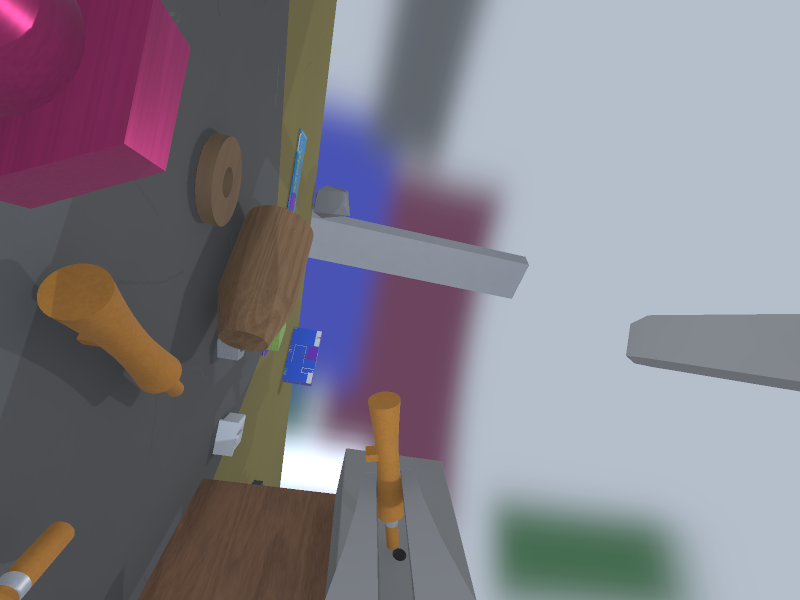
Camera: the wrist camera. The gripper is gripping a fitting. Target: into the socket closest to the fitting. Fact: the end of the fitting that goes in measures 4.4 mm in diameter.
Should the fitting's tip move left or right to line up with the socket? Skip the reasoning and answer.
Right

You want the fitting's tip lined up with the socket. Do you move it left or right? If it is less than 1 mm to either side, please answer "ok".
Right

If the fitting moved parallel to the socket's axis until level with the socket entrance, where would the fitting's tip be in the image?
(391, 548)

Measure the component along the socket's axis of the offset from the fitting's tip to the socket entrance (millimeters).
1.7

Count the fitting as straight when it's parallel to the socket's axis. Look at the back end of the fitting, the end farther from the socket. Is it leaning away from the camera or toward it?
Toward it

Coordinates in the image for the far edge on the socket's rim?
(400, 548)

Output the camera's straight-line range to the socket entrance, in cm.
16.8 cm

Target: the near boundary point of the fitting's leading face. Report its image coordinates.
(391, 550)

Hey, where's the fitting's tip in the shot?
(392, 544)

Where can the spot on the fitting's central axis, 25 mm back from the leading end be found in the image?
(389, 487)

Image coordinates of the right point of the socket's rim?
(406, 557)

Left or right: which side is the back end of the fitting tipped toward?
Left

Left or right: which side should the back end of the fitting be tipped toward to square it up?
Right

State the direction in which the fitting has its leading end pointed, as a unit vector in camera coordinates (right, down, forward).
[0.03, 0.95, 0.31]
